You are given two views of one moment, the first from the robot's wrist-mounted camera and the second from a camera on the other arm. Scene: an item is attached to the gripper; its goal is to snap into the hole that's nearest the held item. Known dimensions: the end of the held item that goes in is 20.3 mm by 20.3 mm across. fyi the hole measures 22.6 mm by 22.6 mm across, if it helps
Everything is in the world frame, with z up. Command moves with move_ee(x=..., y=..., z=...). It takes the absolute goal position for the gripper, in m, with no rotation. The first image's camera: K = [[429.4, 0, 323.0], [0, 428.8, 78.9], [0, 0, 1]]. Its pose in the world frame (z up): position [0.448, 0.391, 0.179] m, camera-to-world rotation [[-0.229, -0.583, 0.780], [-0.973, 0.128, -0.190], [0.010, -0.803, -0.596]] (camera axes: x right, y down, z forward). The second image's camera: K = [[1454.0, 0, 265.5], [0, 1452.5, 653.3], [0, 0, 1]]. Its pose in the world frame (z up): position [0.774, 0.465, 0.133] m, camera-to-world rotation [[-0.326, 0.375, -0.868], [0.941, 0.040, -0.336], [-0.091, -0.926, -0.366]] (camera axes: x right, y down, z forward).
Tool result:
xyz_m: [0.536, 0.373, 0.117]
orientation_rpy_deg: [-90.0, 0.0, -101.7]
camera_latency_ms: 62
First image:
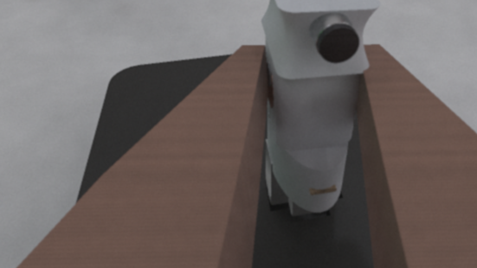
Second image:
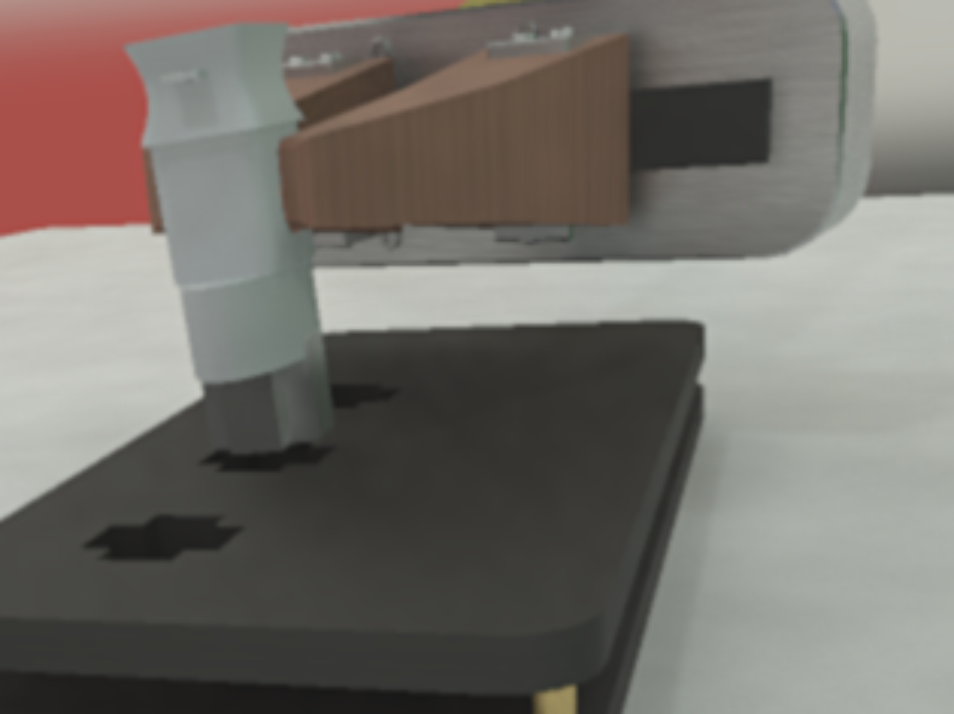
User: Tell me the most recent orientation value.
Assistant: [-90.0, 0.0, -101.7]
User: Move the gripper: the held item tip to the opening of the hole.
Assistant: move_ee(x=0.537, y=0.372, z=0.114)
